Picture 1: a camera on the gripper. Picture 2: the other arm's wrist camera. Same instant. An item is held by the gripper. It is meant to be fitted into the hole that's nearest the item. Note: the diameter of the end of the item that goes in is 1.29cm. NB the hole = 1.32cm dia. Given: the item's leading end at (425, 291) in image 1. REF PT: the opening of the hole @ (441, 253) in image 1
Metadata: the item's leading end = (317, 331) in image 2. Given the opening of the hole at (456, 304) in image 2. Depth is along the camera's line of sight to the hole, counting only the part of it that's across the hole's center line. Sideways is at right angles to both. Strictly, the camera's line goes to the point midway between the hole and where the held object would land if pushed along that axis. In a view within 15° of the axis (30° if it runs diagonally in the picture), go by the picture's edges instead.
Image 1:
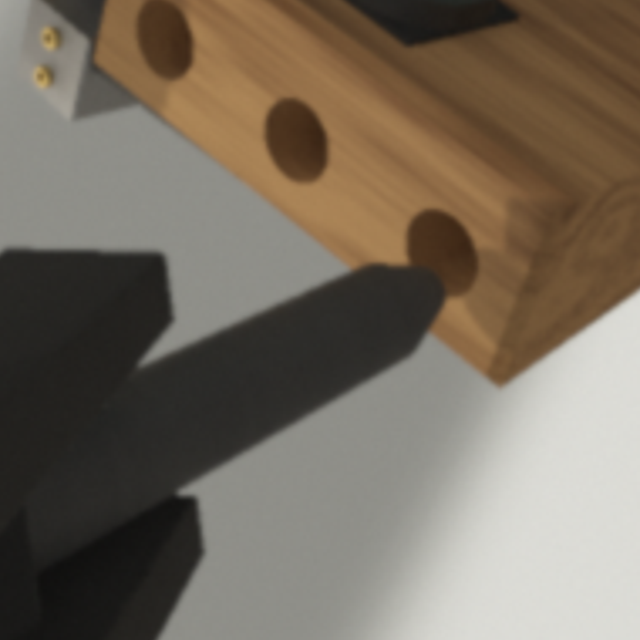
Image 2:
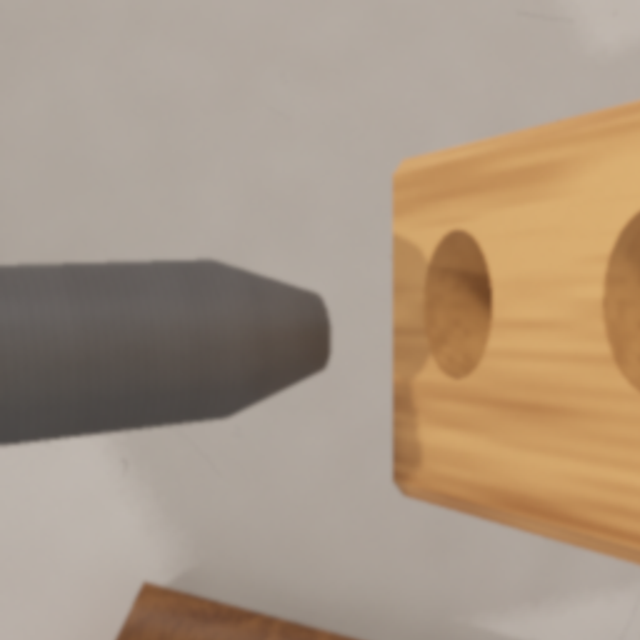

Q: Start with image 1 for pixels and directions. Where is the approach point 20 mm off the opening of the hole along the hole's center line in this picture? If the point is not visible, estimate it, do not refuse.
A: (327, 311)

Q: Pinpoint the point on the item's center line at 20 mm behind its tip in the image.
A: (306, 351)

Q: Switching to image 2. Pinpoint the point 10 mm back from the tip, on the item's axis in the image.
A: (185, 341)

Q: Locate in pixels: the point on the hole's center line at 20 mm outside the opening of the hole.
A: (202, 302)

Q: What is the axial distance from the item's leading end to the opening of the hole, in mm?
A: 9.7 mm

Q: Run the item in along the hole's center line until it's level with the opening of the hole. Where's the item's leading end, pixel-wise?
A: (427, 330)

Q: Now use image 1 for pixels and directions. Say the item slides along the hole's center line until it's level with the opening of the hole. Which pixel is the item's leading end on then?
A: (475, 263)

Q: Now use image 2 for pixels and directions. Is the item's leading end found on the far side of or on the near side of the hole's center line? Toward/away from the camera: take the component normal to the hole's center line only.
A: Far side

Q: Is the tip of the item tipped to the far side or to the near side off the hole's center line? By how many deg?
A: Near side, 1 degree

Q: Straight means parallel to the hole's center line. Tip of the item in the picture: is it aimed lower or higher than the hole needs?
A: higher

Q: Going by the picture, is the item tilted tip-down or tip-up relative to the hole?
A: tip-up

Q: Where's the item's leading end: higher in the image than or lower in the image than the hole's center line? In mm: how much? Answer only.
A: Lower, 2.3 mm

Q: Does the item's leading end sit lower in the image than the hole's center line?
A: Yes

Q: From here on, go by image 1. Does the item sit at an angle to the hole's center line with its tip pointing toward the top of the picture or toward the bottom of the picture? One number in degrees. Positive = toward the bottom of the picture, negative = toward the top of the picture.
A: 1

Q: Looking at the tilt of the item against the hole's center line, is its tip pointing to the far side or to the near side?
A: Far side

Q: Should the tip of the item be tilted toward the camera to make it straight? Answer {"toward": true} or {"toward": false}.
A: {"toward": true}
